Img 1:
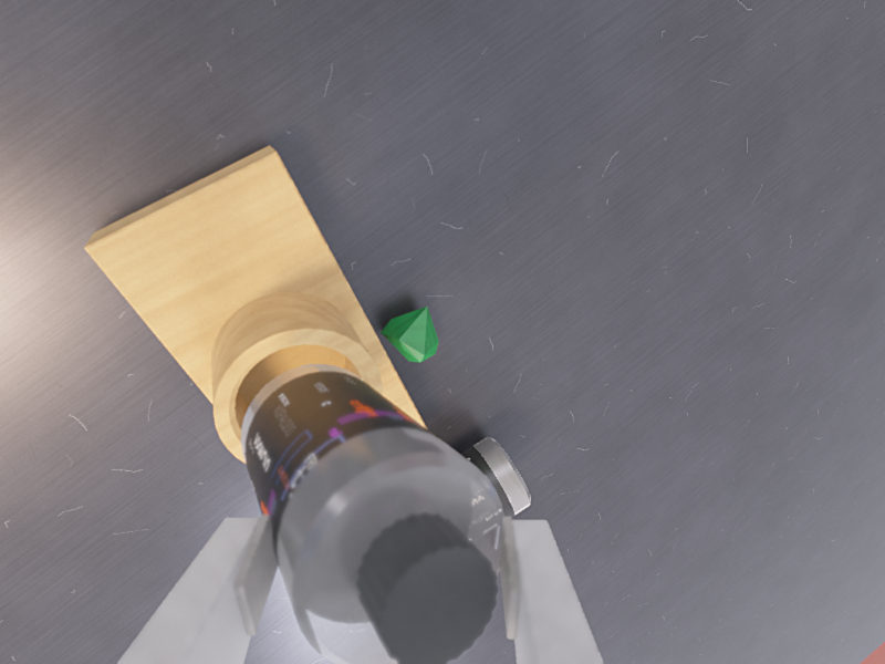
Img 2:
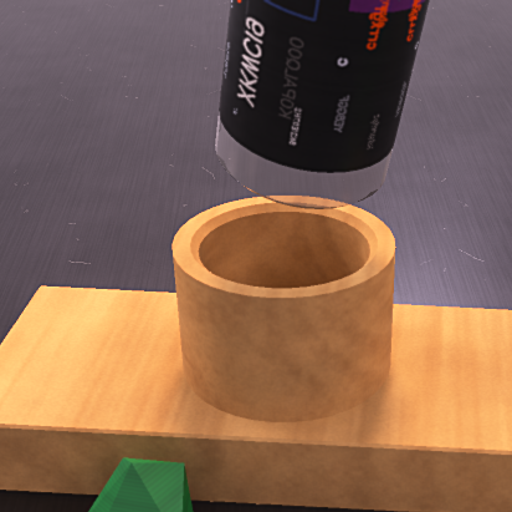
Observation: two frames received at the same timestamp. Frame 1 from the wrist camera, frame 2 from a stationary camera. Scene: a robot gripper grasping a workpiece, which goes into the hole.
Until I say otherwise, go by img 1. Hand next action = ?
Tilt the workpiece's rear end 7 deg left and 12 deg farther from the camera, pivoting on its leading end. Shift the workpiece 5.1 mm farther from the camera. Then slide it straight in.
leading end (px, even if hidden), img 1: (312, 429)
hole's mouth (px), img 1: (303, 405)
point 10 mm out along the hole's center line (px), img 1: (308, 419)
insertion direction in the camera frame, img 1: [-0.38, -0.39, 0.84]
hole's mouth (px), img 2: (284, 241)
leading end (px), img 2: (301, 162)
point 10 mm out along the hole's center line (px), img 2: (284, 207)
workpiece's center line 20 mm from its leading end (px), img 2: (313, 91)
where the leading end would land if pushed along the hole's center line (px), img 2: (302, 245)
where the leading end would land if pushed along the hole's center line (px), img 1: (300, 393)
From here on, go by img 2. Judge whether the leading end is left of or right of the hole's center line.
right
